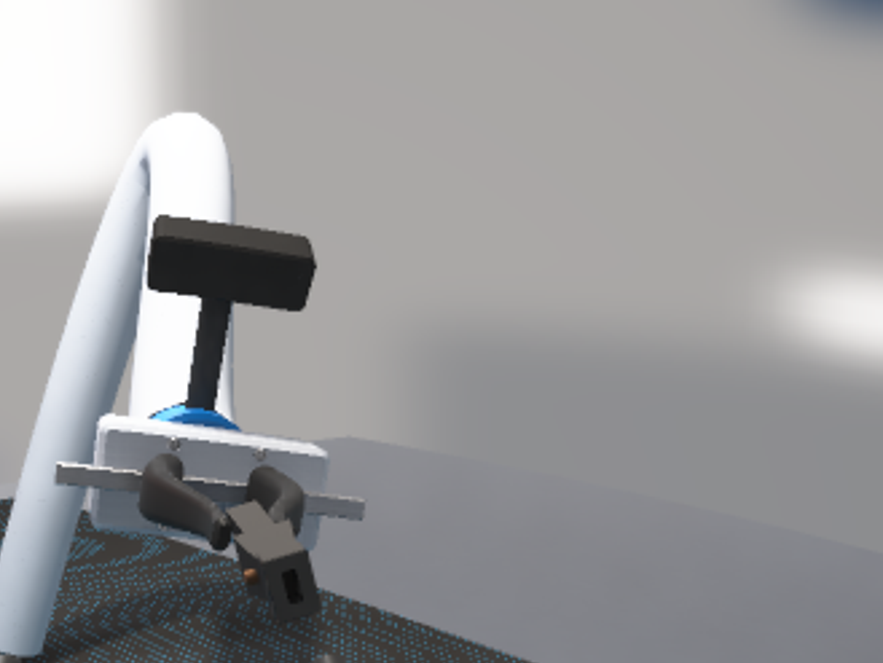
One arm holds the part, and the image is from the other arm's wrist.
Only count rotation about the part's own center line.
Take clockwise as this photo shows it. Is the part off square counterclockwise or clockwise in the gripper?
counterclockwise
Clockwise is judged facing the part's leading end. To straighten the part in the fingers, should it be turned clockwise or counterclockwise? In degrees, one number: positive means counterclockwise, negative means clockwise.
-24
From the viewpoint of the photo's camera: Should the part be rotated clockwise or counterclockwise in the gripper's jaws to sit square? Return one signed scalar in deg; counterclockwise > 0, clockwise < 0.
-24
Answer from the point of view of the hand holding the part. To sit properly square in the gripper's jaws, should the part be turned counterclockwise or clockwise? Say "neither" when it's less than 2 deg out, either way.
counterclockwise
